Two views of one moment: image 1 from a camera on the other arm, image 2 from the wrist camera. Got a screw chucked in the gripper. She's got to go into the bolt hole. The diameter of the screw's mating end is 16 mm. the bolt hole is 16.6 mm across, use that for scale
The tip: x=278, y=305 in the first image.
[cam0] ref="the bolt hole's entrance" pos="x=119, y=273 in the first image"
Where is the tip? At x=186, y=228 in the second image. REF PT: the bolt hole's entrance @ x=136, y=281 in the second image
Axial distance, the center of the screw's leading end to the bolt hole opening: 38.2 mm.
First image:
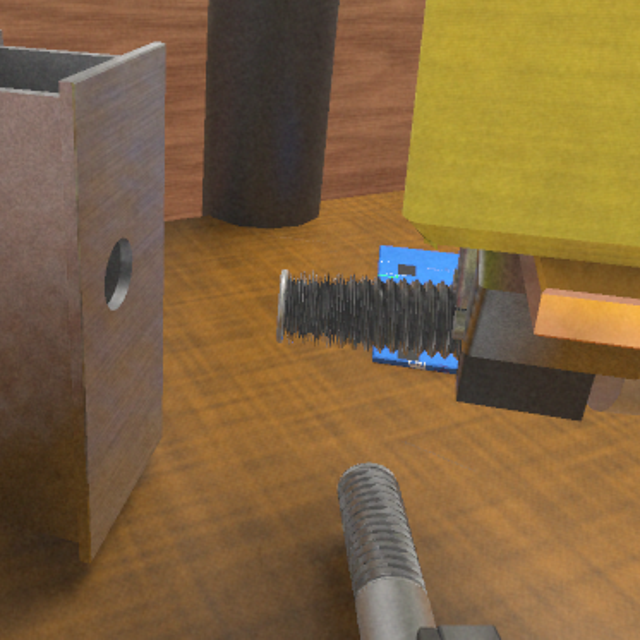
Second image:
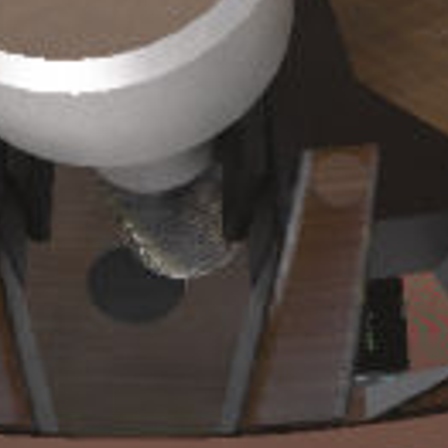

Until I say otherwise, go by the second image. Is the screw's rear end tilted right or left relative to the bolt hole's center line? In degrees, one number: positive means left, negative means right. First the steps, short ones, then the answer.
Tip at x=186, y=228
50 mm back along its center line: x=134, y=76
If it were straight, that would be at x=216, y=74
The difference has a component of 81.0 px left
At about 10.53 px/mm, that's 81.0 / 10.53 = 7.7 mm
Its rear end leans asin(7.7 / 50) = 9° that way, so its tip points right
So: 9

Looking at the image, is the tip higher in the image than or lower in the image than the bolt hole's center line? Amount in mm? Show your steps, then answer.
Tip at x=186, y=228, bolt hole at x=136, y=281
Gap along the axis ≈ 38.2 mm
Pushed straight in, it lands at x=172, y=291
Its miss has a component of 10.3 px down in the image
Scale that way ≈ 5.13 px/mm
Offset = 10.3 / 5.13 = 2.0 mm
So: lower, 2.0 mm

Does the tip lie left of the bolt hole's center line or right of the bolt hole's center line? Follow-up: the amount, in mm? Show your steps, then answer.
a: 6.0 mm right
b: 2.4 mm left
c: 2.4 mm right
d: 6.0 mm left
Tip at x=186, y=228, bolt hole at x=136, y=281
Gap along the axis ≈ 38.2 mm
Pushed straight in, it lands at x=172, y=291
Its miss has a component of 36.1 px right
Scale that way ≈ 5.98 px/mm
Offset = 36.1 / 5.98 = 6.0 mm
So: a

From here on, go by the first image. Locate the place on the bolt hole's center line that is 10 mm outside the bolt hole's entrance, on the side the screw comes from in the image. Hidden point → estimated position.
x=160, y=280

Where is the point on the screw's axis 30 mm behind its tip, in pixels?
x=427, y=318

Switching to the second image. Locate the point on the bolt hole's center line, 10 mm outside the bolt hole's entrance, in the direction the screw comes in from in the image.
x=137, y=267

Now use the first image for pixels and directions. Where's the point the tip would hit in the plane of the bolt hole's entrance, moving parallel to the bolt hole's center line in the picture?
x=108, y=278
